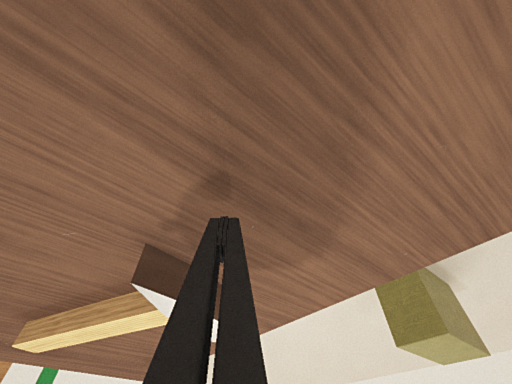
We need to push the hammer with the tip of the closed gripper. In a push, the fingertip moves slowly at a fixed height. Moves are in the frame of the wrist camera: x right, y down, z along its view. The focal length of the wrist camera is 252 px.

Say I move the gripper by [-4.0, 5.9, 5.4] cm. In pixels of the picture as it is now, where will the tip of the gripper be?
[178, 299]

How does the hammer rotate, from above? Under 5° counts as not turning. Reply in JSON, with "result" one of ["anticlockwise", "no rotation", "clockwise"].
{"result": "anticlockwise"}

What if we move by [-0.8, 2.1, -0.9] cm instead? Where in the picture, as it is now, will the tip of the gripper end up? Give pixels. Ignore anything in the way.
[206, 275]
